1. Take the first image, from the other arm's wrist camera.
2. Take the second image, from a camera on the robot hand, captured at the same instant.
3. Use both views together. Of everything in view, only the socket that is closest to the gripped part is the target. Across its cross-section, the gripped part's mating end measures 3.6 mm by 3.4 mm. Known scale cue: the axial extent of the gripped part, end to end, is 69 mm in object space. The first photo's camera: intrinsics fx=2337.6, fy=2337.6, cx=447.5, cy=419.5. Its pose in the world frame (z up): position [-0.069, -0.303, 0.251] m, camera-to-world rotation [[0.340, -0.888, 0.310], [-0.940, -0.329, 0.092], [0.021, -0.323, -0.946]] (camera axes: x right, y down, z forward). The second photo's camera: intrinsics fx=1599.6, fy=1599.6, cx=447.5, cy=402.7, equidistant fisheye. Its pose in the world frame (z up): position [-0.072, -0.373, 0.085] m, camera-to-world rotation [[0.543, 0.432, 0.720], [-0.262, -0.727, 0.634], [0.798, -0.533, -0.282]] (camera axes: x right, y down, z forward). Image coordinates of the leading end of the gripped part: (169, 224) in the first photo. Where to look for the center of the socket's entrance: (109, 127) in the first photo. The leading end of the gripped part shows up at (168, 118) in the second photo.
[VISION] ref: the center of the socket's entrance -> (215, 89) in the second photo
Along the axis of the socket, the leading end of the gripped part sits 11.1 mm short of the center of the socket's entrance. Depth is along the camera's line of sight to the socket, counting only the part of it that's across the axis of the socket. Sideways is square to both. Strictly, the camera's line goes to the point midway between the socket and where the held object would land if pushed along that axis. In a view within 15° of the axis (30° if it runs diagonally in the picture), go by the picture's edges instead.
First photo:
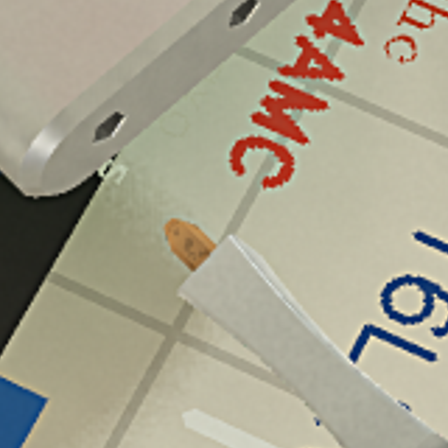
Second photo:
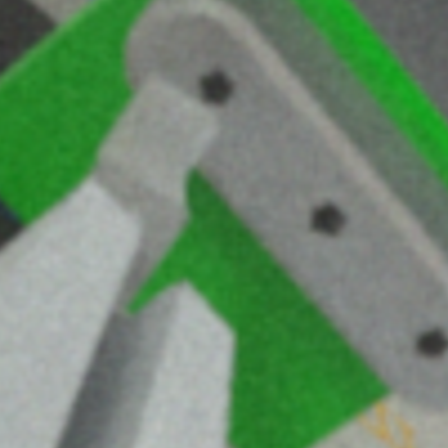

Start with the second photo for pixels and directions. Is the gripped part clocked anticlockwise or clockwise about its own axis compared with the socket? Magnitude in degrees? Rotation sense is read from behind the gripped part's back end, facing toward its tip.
Hard to tell from this view: probably between 8° anticlockwise and 40° anticlockwise. I'd look again from closer, or from another side.
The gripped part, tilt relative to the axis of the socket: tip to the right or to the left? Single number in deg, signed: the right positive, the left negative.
0
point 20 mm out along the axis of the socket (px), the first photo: (246, 259)
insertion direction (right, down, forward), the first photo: [-0.71, -0.67, 0.21]
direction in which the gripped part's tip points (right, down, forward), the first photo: [-0.68, -0.67, 0.29]
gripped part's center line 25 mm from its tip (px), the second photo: (132, 192)
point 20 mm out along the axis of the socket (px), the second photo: (187, 153)
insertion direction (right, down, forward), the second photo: [-0.01, -0.47, 0.88]
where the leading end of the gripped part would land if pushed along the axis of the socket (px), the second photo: (185, 84)
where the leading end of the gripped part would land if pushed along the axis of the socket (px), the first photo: (94, 151)
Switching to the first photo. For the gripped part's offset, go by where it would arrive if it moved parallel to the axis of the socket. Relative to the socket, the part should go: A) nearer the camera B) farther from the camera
A
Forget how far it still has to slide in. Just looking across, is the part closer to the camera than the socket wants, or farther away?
farther away
